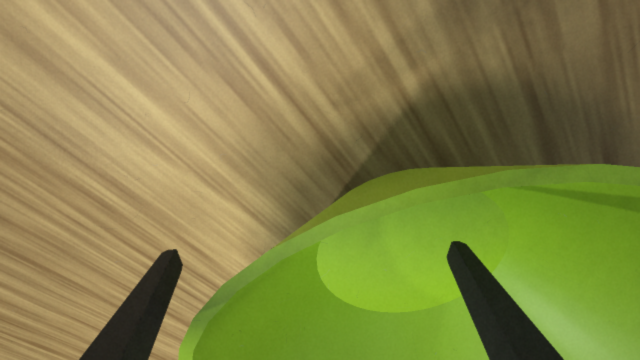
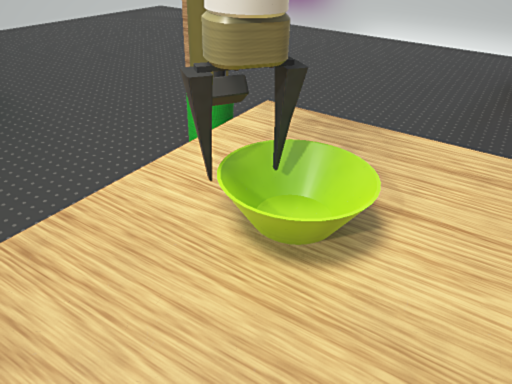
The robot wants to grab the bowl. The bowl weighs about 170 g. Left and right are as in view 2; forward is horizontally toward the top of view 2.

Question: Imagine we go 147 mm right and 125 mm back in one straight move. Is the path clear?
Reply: No
